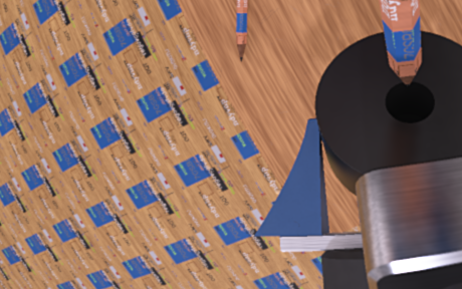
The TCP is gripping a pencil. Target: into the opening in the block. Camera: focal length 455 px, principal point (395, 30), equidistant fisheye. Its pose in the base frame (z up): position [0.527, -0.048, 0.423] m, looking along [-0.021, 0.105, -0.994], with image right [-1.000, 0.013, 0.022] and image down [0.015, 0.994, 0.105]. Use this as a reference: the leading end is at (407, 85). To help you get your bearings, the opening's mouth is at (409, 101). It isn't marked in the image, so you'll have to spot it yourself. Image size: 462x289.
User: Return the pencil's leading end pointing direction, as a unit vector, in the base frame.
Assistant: [-0.07, 0.61, -0.79]

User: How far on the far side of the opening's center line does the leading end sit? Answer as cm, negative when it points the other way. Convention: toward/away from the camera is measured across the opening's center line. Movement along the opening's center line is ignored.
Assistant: 0.57

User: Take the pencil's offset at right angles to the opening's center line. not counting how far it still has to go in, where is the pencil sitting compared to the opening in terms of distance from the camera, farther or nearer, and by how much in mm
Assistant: farther, 5.7 mm

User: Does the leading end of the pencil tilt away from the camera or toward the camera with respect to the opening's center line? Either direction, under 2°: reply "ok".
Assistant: Away

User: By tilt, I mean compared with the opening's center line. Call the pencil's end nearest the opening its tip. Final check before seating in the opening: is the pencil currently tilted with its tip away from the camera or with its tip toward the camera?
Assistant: It is tilted with its tip 11° away from the camera.

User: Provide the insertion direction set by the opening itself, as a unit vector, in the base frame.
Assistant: [0.00, 0.74, -0.67]

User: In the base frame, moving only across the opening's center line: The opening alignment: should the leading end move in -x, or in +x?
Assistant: -x

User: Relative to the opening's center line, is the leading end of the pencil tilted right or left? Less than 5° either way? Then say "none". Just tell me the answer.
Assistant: none

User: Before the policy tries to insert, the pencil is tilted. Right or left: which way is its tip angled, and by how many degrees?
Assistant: Right, 3 degrees

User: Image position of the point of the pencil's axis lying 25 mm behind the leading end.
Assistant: (404, 53)

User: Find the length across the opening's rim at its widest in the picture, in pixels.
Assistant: 50 px

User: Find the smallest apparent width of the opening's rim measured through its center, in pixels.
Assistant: 42 px

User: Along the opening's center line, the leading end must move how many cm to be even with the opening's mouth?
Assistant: 0.26 cm

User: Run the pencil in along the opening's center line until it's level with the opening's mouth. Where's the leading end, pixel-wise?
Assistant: (407, 89)
